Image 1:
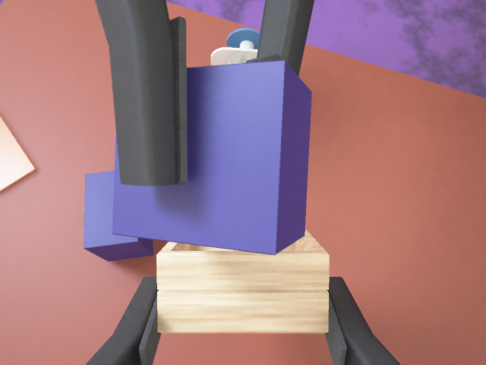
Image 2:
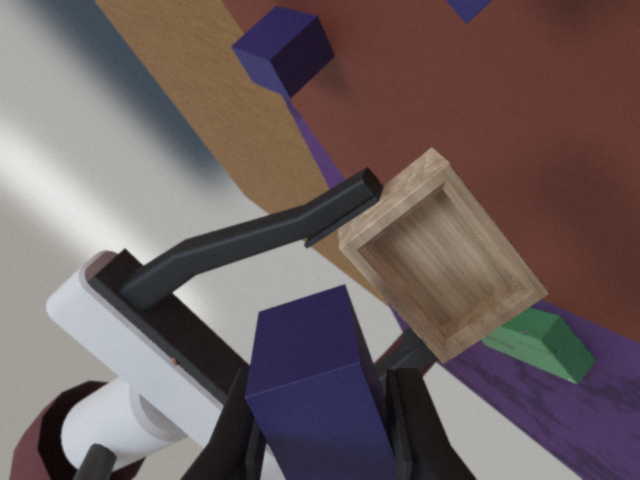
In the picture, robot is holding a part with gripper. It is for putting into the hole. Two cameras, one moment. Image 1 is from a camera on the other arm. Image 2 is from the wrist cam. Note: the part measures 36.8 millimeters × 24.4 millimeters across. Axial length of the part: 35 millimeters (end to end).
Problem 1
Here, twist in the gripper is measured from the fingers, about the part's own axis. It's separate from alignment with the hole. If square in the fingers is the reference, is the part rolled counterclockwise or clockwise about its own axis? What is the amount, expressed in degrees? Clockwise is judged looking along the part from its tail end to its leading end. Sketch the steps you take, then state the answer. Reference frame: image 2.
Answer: Across its leading end, its midline runs from [282, 365] to [365, 339]
Square in the fingers, that would run from [279, 353] to [367, 351]
So it's rolled about 18° counterclockwise
Final answer: counterclockwise, 18 degrees

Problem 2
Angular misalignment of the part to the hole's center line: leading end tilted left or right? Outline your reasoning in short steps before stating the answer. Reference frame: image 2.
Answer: Leading end at [323, 352]
30 mm back along its center line: [329, 430]
If it were straight, that would be at [322, 429]
The difference has a component of 7.0 px right
At about 4.46 px/mm, that's 7.0 / 4.46 = 1.6 mm
Its tail end leans asin(1.6 / 30) = 3° that way, so its leading end points left
Final answer: left

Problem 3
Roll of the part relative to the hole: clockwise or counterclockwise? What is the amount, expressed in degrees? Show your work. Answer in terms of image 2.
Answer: Across its leading end, its midline runs from [282, 365] to [365, 339]
Matched to the hole, that would run from [291, 377] to [357, 327]
So it's rolled about 22° clockwise
Final answer: clockwise, 22 degrees

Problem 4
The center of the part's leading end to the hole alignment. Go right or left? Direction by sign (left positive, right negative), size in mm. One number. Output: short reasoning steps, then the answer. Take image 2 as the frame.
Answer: Leading end at [323, 352], hole at [446, 271]
Gap along the axis ≈ 9.6 mm
Pushed straight in, it lands at [323, 334]
Its miss has a component of 133.0 px left
Scale that way ≈ 3.47 px/mm
Offset = 133.0 / 3.47 = 38.3 mm
Final answer: -38.3

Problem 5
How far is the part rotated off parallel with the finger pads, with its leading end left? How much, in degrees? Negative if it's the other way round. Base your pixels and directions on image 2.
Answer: 3

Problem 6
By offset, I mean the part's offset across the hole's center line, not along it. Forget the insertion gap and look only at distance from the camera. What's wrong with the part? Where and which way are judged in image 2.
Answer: Too far from the camera.

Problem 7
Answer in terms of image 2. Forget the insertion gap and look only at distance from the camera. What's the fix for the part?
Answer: Move it toward the camera.

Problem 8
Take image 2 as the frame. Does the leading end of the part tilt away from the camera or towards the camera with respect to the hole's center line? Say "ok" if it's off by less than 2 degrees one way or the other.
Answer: ok
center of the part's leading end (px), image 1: [213, 235]
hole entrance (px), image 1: [243, 239]
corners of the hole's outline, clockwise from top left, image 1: [190, 232], [295, 232], [307, 249], [178, 249]
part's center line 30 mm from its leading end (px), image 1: [219, 103]
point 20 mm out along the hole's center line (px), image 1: [243, 180]
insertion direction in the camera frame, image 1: [0.00, 1.00, 0.06]
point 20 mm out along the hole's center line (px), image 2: [465, 305]
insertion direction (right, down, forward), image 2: [0.02, -0.35, 0.94]
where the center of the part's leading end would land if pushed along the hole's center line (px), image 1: [213, 276]

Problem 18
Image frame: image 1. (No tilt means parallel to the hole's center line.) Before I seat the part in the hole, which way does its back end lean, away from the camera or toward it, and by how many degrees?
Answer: Away from the camera, by 2 degrees.

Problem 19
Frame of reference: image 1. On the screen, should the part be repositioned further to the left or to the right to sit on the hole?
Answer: It should be repositioned further to the right.
